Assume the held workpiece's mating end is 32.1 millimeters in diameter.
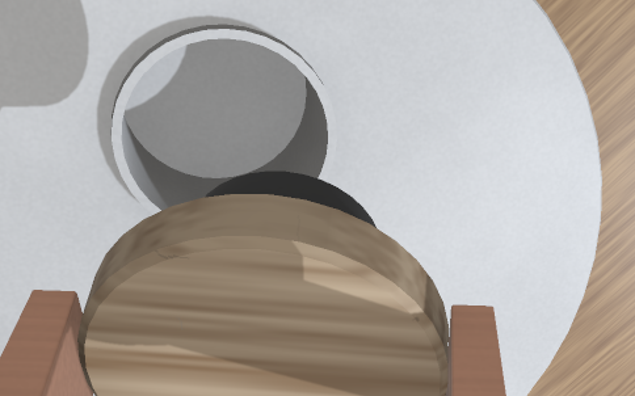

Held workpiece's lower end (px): (286, 248)
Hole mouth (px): (227, 139)
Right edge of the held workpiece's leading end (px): (380, 241)
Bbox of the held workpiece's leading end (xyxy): [188, 171, 381, 315]
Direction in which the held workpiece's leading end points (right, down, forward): [-0.02, -0.74, 0.67]
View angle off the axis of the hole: 21°
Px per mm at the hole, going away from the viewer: 5.9
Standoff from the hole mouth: 36.6 mm
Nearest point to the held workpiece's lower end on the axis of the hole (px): (254, 237)
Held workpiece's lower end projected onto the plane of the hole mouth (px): (254, 149)

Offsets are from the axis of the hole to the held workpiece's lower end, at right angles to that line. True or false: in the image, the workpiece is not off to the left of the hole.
True

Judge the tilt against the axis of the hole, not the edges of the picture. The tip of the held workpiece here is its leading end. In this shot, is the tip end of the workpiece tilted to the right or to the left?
It's tilted to the right.

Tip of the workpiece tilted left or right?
Right

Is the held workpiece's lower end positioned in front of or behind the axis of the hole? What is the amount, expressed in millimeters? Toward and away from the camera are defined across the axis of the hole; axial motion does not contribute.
Behind, 2.8 mm

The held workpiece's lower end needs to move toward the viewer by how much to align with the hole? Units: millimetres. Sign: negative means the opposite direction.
2.8

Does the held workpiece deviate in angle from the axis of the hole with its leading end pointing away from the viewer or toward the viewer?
Toward

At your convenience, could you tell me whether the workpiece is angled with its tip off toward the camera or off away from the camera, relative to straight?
Toward
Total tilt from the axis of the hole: 21°
